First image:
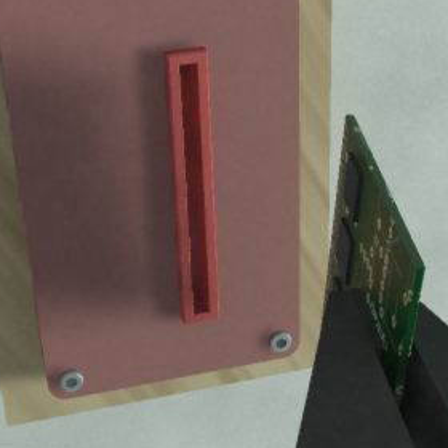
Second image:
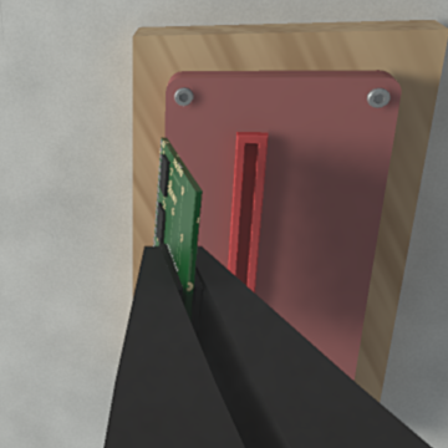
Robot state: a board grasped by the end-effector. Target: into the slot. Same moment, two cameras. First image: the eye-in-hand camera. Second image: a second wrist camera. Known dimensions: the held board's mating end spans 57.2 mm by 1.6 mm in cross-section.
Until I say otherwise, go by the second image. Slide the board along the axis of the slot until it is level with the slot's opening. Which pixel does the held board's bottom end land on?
[162, 208]

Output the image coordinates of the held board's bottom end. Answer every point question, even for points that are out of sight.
[157, 231]

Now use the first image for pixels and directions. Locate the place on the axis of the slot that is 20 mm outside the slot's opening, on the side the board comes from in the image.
[222, 234]

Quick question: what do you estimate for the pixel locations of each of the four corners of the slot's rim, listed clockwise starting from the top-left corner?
[179, 65], [196, 63], [209, 312], [193, 314]

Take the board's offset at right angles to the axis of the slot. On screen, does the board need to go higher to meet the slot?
Yes

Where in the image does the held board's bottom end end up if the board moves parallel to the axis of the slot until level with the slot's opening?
[305, 207]

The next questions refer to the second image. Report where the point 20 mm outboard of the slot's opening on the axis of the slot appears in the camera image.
[246, 264]

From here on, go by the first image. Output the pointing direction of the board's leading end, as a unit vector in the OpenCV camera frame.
[0.01, -0.52, 0.85]

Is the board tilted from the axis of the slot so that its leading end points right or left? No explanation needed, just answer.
Right

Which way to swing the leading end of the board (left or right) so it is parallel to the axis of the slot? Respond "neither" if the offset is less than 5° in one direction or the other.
Left

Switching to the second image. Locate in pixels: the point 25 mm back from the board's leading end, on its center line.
[169, 264]

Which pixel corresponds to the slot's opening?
[245, 233]

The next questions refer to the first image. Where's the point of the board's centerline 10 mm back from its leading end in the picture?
[343, 264]

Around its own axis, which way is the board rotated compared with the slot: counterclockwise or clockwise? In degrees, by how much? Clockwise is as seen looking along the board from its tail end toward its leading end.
3.1° clockwise

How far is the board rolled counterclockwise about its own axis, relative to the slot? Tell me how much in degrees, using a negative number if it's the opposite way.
-3.1

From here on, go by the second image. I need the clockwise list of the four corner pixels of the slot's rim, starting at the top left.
[245, 143], [258, 143], [245, 314], [233, 313]

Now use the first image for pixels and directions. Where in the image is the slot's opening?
[195, 196]

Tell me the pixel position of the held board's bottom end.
[334, 238]

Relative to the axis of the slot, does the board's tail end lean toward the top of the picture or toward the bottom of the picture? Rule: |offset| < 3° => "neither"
Down

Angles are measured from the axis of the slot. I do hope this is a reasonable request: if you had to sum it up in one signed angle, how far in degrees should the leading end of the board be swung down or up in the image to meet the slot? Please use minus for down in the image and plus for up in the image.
-7.4°

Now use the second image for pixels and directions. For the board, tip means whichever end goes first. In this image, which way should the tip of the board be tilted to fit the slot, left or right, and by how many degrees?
Right, 12.5 degrees

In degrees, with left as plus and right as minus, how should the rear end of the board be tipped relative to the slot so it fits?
+12.5°
